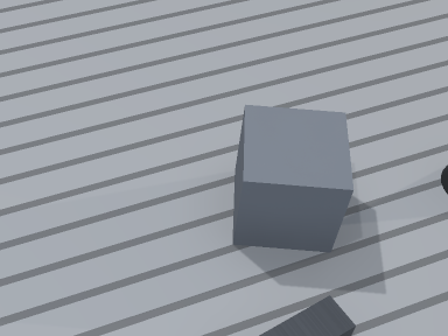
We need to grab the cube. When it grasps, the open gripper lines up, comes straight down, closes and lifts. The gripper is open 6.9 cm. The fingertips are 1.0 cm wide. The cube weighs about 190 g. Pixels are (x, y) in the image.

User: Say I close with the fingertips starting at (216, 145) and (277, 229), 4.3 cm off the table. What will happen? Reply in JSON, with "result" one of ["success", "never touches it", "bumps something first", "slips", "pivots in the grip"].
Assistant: {"result": "slips"}
